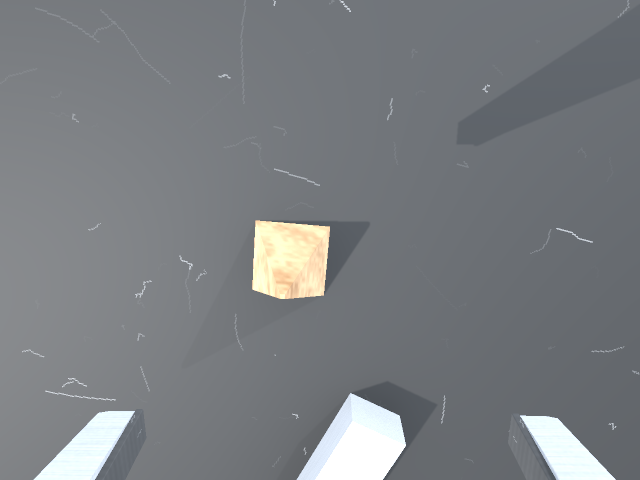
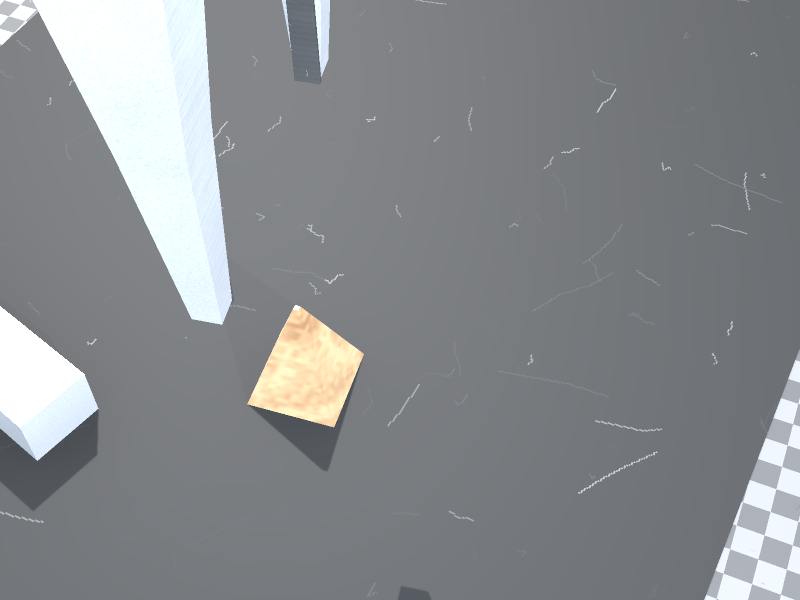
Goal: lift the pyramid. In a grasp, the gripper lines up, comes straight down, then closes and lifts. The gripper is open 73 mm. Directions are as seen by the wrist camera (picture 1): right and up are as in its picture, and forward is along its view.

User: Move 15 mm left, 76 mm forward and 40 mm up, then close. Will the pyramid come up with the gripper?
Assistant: No.

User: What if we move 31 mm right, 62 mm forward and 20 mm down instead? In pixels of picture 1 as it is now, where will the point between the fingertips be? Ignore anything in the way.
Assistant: [419, 419]

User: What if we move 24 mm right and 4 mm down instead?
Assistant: [444, 443]

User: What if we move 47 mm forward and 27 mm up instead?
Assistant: [324, 273]

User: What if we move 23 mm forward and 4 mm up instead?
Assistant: [325, 375]
